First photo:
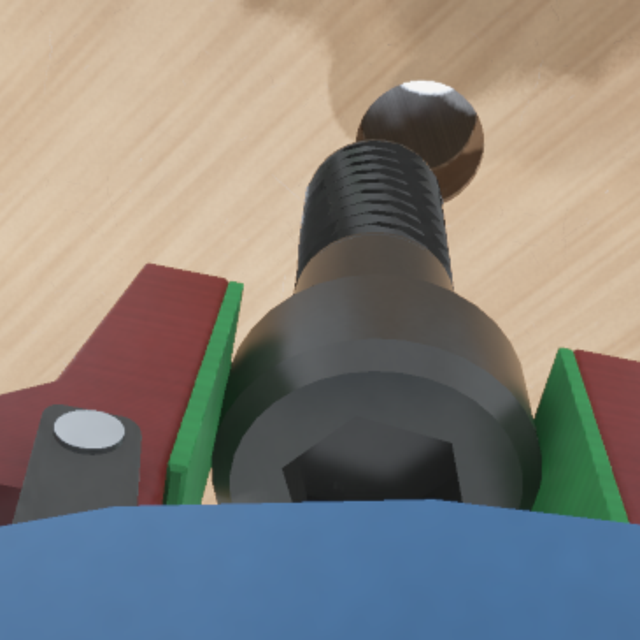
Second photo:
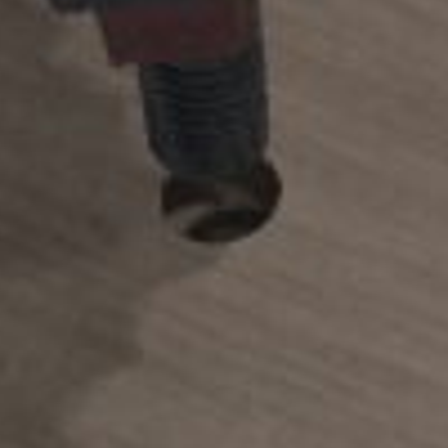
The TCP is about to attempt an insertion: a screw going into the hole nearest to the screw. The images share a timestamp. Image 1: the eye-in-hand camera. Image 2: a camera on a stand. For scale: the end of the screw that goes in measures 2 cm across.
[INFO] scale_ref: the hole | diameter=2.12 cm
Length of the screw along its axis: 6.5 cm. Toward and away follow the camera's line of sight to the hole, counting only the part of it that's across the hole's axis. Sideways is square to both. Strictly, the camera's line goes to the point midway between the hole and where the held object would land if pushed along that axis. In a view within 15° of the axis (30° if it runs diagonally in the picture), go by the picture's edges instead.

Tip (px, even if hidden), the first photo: [373, 203]
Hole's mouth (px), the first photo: [419, 147]
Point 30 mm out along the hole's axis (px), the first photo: [421, 208]
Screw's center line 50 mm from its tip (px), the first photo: [374, 402]
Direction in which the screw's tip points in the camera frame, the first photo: [0.05, -0.59, 0.81]
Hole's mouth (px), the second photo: [220, 193]
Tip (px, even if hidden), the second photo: [209, 137]
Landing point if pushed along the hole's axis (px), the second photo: [232, 223]
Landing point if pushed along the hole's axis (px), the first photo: [377, 148]
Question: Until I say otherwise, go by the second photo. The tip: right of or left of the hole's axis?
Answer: Right
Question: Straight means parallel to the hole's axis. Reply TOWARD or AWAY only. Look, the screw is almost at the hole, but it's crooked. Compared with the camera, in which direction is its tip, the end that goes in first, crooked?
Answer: TOWARD
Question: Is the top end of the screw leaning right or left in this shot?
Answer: Right.
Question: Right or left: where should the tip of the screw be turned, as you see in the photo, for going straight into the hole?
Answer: right
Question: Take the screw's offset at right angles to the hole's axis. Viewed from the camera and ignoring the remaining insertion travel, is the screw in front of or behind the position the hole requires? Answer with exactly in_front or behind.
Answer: in_front
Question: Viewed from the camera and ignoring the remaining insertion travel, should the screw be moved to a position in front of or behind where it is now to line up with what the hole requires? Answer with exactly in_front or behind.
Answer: behind
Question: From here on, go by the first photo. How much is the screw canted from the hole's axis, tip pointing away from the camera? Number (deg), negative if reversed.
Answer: -5.0
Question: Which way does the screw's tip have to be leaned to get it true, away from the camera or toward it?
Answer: Away
